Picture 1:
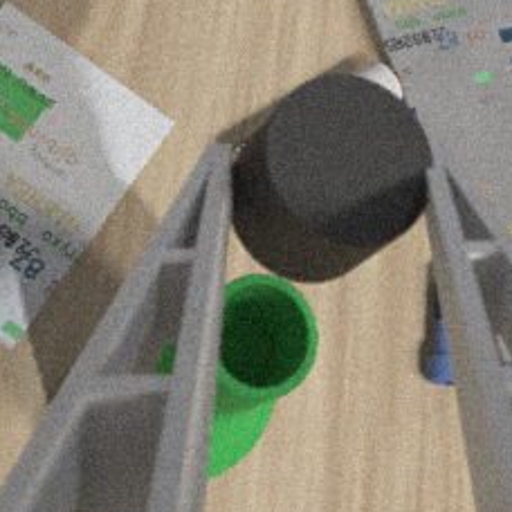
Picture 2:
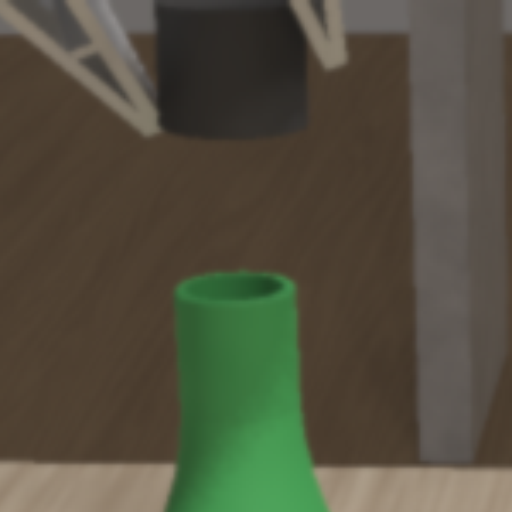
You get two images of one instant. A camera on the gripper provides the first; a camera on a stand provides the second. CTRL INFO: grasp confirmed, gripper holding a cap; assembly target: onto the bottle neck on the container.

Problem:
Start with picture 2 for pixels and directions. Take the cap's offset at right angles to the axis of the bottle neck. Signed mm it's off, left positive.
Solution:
-0.9 mm
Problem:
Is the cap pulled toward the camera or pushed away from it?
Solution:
pushed
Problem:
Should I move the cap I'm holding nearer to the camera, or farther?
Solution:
I should move it nearer.
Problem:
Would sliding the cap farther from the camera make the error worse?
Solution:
Yes
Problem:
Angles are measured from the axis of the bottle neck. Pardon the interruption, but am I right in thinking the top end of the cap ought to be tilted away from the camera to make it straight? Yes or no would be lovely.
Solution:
No
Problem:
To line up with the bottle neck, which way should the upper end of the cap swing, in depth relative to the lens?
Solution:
Toward the lens
